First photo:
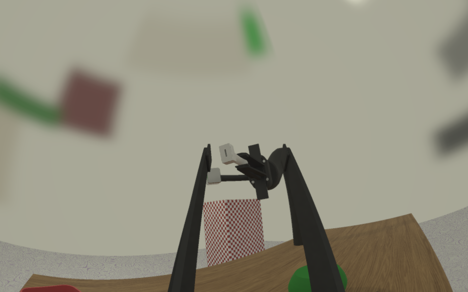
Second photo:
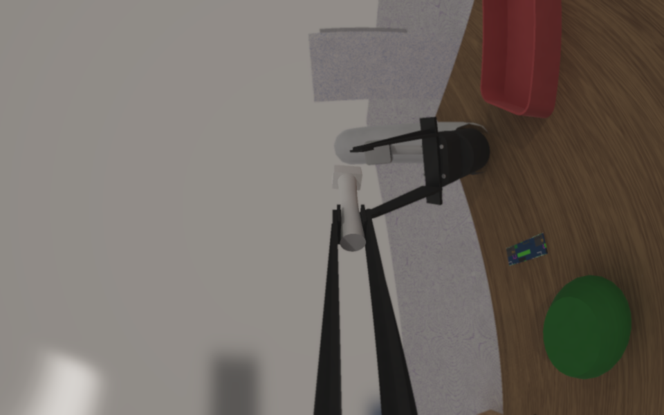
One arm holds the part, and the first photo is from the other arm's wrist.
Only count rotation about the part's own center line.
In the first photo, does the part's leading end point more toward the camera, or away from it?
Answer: Toward

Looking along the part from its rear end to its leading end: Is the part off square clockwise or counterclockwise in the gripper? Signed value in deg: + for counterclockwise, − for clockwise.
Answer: -4
